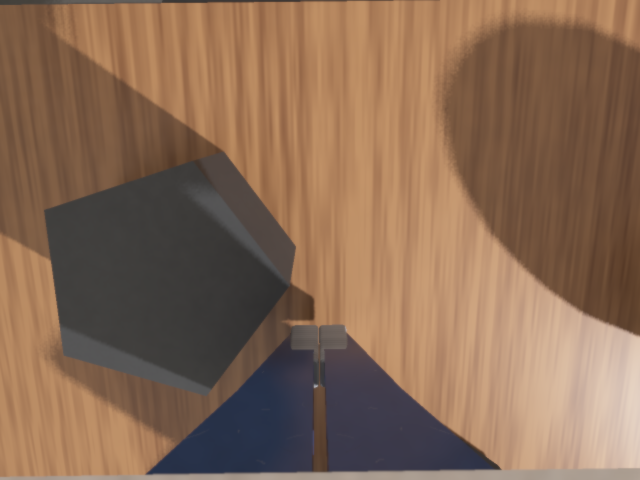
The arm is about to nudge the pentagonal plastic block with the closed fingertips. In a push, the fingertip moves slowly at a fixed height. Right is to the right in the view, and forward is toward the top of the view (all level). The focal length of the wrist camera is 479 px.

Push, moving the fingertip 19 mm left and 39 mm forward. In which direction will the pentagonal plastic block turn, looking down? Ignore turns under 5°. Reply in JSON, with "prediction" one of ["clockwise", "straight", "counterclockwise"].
{"prediction": "counterclockwise"}

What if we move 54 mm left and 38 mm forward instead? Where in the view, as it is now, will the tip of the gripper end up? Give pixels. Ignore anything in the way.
[129, 214]

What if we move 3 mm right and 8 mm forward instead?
[328, 312]
